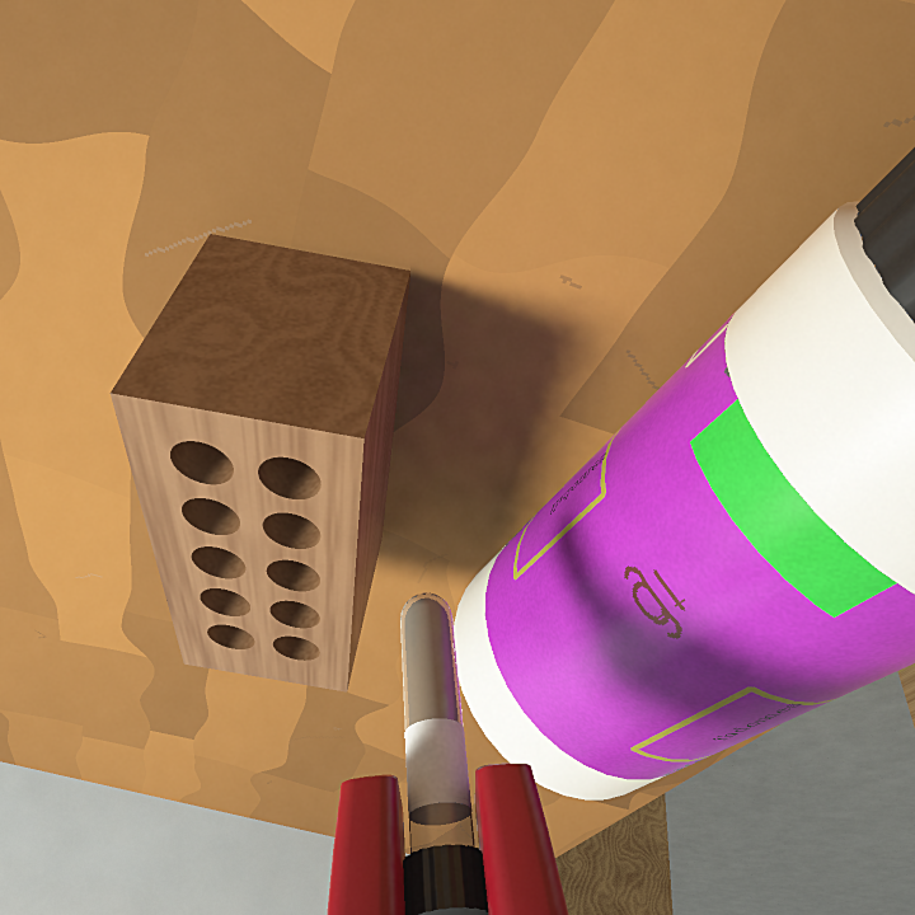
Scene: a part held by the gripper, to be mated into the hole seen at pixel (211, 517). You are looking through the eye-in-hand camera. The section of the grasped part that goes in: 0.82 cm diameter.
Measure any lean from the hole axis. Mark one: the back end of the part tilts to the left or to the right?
right

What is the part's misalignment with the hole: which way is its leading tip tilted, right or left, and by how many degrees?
Left, 11 degrees

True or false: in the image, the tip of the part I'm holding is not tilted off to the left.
False

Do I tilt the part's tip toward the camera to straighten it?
Yes.

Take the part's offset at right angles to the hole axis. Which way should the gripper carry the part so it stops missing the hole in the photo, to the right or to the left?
It should carry it to the left.

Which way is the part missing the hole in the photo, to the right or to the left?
It's missing it to the right.
